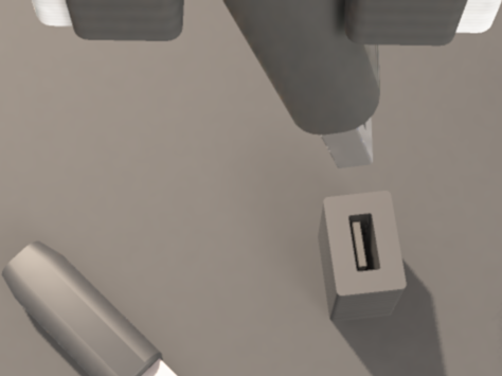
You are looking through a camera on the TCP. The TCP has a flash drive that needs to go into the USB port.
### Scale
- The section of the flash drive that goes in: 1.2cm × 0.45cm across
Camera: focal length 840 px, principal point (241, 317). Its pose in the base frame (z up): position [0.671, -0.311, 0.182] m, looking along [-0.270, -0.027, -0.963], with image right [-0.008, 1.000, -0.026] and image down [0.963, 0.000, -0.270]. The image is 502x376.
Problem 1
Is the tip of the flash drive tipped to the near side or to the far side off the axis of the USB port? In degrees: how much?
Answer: far side, 7 degrees
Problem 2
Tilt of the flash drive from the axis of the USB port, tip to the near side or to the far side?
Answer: far side
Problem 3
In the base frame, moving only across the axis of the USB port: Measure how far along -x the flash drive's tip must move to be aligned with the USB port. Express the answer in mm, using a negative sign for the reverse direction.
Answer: +8.8
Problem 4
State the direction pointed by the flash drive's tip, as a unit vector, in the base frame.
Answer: [-0.05, 0.29, -0.96]
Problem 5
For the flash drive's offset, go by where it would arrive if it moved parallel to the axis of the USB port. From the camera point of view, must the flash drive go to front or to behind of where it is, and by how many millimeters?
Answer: To behind, 11.0 mm
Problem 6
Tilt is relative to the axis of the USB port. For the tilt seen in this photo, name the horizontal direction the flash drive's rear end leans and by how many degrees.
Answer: Left, 15°
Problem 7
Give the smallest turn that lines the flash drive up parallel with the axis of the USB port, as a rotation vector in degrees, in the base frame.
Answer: [-17, -3, 0]
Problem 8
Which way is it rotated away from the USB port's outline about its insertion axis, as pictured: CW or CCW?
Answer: CW
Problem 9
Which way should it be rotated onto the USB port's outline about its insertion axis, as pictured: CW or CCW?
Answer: CCW
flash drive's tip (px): (354, 123)
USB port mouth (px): (364, 242)
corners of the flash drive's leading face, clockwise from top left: (335, 82), (370, 77), (373, 165), (337, 169)
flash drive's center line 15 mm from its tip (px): (328, 64)
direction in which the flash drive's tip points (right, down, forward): [0.31, 0.21, 0.93]
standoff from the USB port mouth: 65.7 mm
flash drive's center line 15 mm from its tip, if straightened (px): (368, 55)
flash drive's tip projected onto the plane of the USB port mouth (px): (320, 283)
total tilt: 17 degrees
